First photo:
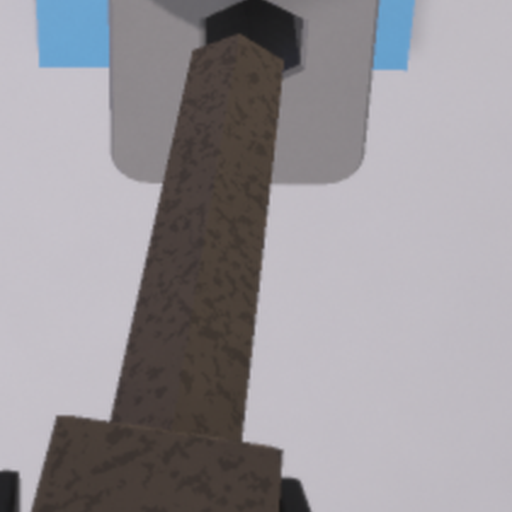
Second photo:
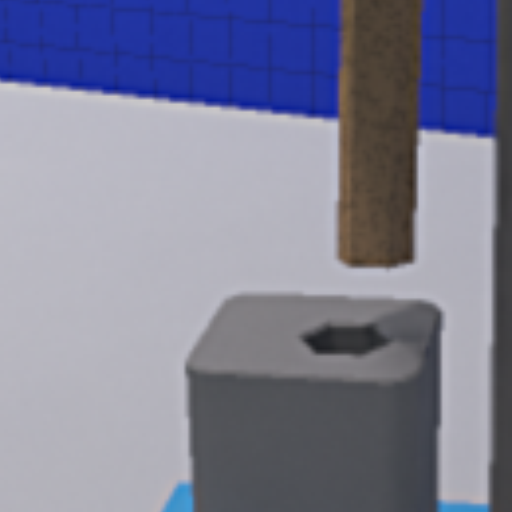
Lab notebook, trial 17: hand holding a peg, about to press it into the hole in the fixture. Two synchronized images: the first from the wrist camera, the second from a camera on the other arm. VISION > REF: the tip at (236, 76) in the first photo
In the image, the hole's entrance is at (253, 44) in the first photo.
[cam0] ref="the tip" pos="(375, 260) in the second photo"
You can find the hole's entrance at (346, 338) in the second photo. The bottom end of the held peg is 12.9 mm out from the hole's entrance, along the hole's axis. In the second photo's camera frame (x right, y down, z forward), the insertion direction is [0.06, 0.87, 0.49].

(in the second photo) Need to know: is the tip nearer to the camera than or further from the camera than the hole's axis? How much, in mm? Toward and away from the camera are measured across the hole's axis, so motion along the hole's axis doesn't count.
Further, 2.2 mm
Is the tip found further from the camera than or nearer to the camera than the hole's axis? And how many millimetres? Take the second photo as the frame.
Further, 2.2 mm
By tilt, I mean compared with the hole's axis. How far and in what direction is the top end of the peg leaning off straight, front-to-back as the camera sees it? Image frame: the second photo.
8° away from the camera
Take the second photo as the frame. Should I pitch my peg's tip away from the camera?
Yes.
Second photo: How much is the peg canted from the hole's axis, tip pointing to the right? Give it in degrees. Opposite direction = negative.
-1
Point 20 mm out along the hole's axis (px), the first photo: (262, 142)
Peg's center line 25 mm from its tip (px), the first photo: (212, 220)
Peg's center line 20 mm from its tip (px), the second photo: (378, 140)
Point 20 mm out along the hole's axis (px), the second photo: (345, 225)
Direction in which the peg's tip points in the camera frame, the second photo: [0.03, 0.93, 0.36]
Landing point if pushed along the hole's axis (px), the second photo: (375, 332)
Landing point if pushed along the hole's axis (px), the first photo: (232, 16)
